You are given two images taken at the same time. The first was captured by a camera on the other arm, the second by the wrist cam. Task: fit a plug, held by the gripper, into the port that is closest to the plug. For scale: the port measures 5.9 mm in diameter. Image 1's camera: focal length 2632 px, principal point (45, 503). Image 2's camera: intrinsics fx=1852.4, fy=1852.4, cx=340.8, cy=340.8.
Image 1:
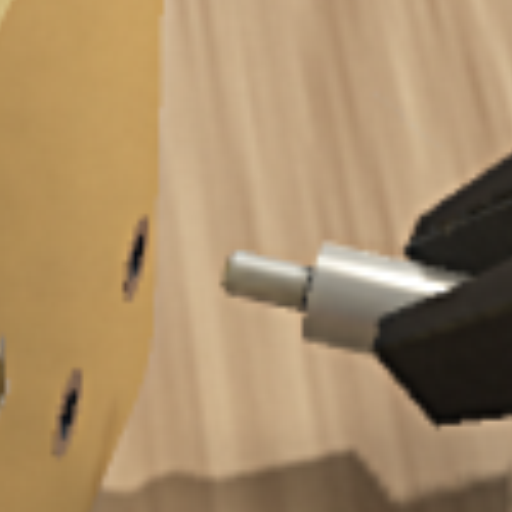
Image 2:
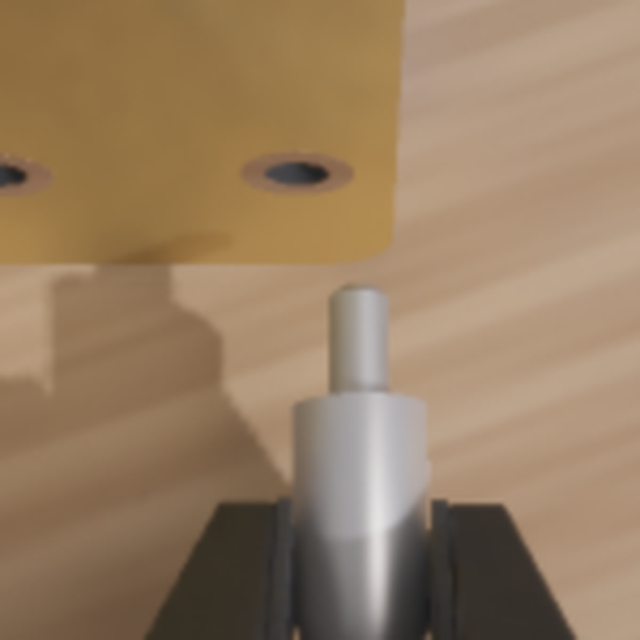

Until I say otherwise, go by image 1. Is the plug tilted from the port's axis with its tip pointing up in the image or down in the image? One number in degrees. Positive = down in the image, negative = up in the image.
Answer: -2
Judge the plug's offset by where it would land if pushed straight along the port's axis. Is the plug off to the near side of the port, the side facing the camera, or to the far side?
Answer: far
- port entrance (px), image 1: (136, 258)
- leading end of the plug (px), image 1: (225, 270)
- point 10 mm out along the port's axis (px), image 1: (217, 274)
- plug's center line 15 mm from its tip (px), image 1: (345, 299)
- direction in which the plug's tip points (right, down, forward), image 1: [-0.96, -0.24, 0.17]
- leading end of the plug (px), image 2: (357, 289)
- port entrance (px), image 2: (297, 173)
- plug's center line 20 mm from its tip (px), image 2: (360, 506)
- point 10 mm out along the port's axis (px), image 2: (296, 278)
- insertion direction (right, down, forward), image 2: [0.00, -0.96, 0.29]
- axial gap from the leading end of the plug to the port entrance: 0.010 m
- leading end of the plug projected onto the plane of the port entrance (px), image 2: (357, 190)
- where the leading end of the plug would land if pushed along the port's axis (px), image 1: (148, 255)
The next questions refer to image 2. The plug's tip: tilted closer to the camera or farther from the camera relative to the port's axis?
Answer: closer
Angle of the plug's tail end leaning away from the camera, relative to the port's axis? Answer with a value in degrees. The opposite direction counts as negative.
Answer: +3
